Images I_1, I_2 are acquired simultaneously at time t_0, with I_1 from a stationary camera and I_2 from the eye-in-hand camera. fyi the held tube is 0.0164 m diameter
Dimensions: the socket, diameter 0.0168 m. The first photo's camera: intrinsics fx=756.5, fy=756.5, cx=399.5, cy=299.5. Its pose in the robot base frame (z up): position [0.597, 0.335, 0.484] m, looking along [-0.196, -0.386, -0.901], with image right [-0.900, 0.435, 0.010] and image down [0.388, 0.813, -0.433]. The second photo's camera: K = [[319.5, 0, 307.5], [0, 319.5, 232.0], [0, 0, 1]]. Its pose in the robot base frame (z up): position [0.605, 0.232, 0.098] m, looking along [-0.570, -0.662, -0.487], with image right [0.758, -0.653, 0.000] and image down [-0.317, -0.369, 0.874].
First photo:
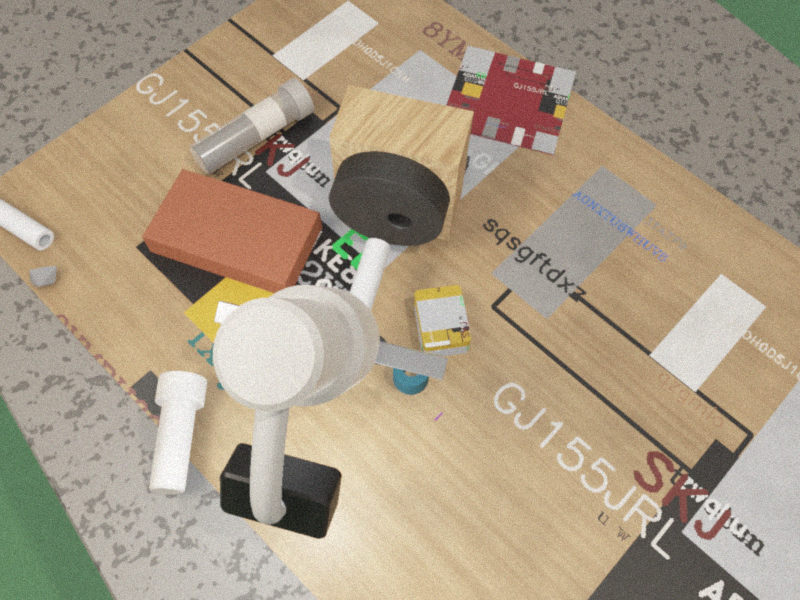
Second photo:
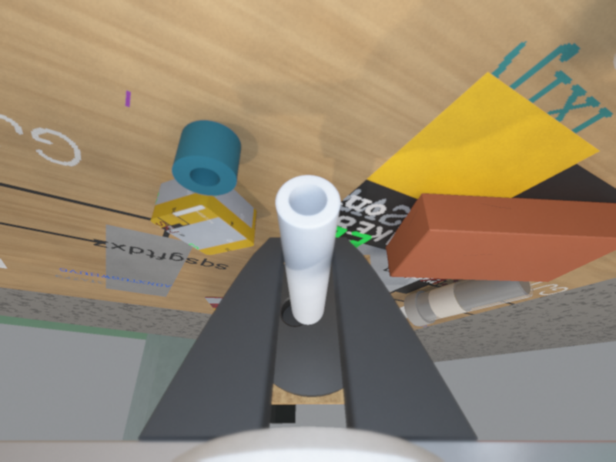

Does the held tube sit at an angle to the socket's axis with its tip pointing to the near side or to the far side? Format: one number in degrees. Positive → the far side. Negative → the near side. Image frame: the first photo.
0

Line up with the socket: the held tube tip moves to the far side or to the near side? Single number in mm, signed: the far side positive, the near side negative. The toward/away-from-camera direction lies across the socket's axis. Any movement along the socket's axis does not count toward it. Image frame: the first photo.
4

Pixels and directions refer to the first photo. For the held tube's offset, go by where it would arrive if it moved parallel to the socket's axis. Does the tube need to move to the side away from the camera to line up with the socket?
Yes

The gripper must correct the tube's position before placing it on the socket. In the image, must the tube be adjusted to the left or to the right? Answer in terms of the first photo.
To the right

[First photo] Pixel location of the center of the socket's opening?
[399, 221]

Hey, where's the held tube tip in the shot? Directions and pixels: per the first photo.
[378, 245]

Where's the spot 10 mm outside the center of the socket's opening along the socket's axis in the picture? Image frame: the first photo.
[395, 233]

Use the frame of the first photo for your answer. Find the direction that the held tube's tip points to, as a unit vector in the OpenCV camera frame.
[0.26, -0.87, 0.42]

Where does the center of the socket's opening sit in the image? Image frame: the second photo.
[295, 311]

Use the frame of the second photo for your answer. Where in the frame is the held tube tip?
[307, 308]

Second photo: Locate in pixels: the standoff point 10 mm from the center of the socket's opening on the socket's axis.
[294, 306]

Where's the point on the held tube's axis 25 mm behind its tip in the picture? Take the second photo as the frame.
[307, 292]

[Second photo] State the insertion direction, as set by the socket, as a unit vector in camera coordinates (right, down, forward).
[0.00, 0.49, 0.87]

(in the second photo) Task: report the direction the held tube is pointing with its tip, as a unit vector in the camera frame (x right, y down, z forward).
[0.00, 0.49, 0.87]

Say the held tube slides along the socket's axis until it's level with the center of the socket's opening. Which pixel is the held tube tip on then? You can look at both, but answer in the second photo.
[308, 320]

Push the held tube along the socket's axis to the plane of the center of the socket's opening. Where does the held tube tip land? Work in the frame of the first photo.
[388, 214]
